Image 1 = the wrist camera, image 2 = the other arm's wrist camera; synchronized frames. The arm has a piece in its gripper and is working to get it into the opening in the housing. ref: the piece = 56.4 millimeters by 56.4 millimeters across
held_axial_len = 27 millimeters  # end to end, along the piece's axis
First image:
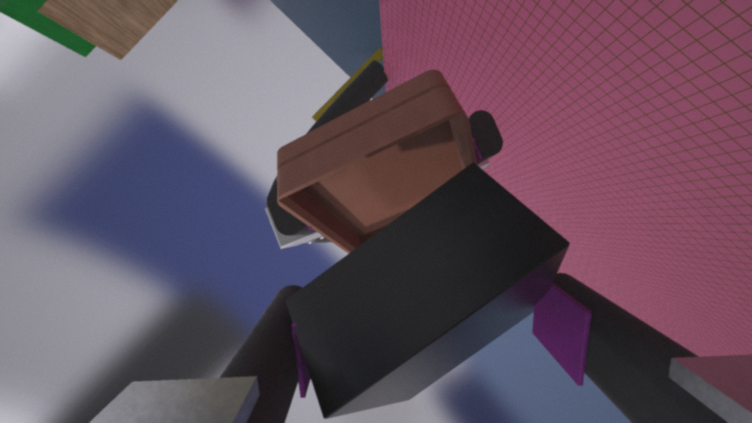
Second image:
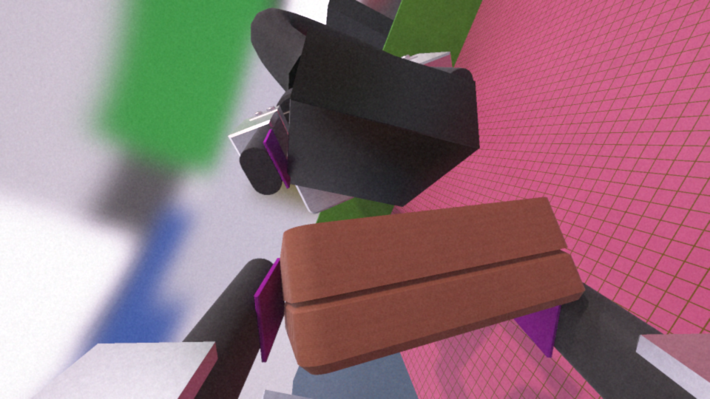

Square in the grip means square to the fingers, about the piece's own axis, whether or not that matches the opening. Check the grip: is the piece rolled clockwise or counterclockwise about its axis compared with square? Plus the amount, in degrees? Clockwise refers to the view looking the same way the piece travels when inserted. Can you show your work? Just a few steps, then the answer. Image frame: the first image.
Across its leading end, its midline runs from [340, 318] to [482, 215]
Square in the fingers, that would run from [328, 307] to [479, 233]
So it's rolled about 23° counterclockwise
=> 23° counterclockwise
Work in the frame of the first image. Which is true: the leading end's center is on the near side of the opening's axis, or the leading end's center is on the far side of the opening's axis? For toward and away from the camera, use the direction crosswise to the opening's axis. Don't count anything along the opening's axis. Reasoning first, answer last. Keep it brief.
The first image: leading end at [410, 267], opening at [396, 207]
The second image: leading end at [363, 169], opening at [386, 238]
Let g be the gap along the axis, d the offset away from the first image's camera, and s the offset to the right in the first image
s ≈ -1.3 mm
In the first image it looks 19.6 mm out along the axis: 0.84 g + 0.54 d = 19.6
In the second image it looks 26.7 mm out along the axis: 0.99 g + 0.12 d - 0.03 s = 26.7
Solving: g = 27.8 mm, d = -6.9 mm
=> Near side
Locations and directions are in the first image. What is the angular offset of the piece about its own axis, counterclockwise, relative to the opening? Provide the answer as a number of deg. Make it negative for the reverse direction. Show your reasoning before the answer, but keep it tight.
Across its leading end, its midline runs from [340, 318] to [482, 215]
Matched to the opening, that would run from [341, 318] to [482, 214]
So it's rolled about 1° clockwise
=> -1
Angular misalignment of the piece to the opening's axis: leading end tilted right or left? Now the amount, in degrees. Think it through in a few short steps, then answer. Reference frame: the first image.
Leading end at [410, 267]
20 mm back along its center line: [448, 322]
If it were straight, that would be at [429, 332]
The difference has a component of 21.3 px right
At about 3.58 px/mm, that's 21.3 / 3.58 = 5.9 mm
Its tail end leans asin(5.9 / 20) = 17° that way, so its leading end points left
=> 17° left
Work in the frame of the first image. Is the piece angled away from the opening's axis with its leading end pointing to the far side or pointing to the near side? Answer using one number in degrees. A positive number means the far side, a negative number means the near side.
4
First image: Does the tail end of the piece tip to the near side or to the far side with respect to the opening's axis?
Near side
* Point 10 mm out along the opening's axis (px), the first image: [403, 229]
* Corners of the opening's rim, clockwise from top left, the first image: [286, 200], [456, 121], [478, 212], [362, 256]
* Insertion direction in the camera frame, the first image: [-0.20, -0.81, 0.55]
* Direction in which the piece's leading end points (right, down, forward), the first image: [-0.46, -0.66, 0.60]
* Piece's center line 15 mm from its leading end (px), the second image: [367, 136]
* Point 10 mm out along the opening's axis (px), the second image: [380, 209]
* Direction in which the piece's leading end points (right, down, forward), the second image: [-0.11, 0.92, -0.37]
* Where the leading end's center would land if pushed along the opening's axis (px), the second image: [379, 242]
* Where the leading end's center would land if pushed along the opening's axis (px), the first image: [390, 199]
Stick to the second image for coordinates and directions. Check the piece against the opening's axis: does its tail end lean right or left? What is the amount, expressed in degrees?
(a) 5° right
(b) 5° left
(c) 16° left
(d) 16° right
d
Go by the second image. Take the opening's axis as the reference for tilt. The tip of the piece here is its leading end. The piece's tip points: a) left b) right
a
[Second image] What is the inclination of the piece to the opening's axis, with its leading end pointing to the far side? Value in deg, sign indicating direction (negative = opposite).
-7
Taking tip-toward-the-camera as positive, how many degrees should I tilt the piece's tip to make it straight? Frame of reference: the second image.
-7 degrees
